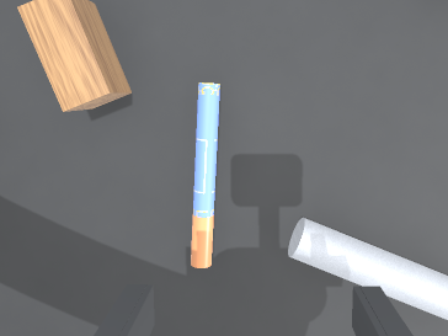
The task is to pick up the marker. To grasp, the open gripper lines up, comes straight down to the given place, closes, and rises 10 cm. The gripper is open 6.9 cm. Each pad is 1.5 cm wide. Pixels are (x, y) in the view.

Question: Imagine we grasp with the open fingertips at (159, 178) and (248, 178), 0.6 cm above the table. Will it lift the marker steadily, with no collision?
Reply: Yes.
